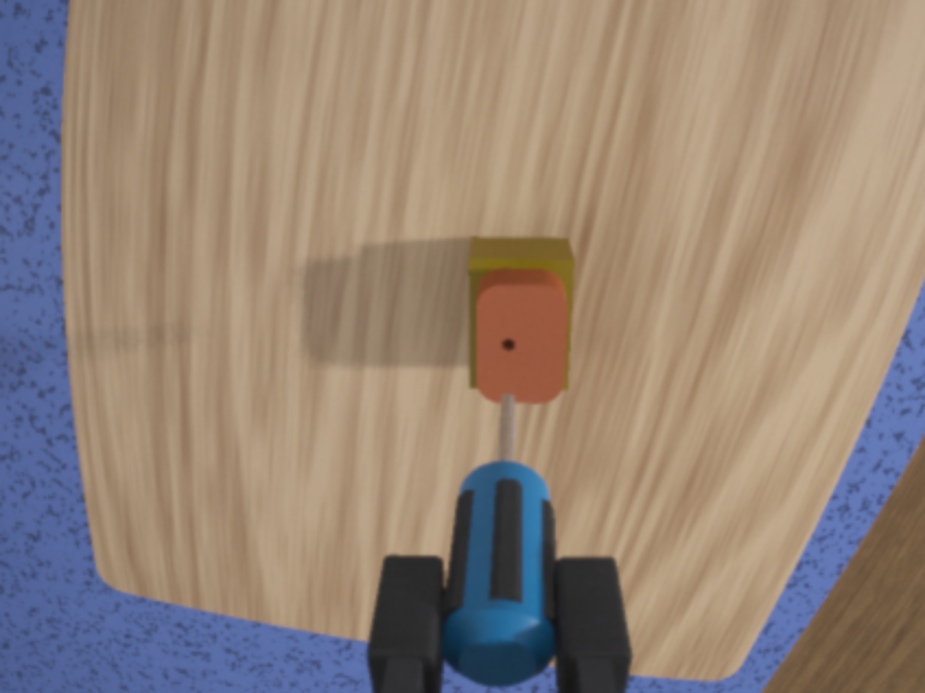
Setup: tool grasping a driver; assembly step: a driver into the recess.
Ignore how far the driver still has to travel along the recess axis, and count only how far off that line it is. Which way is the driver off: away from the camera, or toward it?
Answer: away
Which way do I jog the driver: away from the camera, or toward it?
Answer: toward
